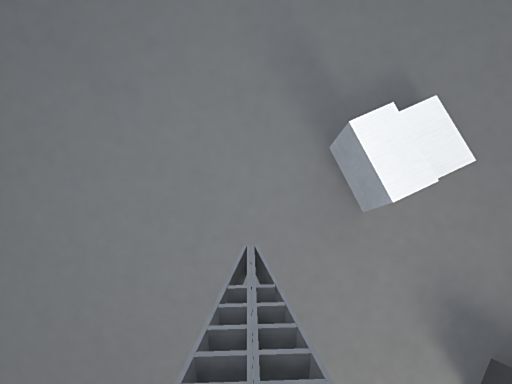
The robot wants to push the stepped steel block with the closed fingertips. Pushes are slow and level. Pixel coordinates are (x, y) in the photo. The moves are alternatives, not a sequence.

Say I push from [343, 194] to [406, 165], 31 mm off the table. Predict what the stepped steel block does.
It slides, and turns counterclockwise by about 15° (seen from above).

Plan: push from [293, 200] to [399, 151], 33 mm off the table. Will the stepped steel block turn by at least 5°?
No

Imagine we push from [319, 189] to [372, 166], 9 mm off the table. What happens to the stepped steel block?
It slides along with almost no turn.

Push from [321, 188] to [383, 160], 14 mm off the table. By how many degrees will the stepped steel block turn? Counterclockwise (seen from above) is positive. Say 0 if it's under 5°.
0

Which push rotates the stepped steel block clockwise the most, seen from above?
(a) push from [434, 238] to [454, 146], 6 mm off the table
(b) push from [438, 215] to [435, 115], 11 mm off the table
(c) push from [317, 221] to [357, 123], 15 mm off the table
(c)
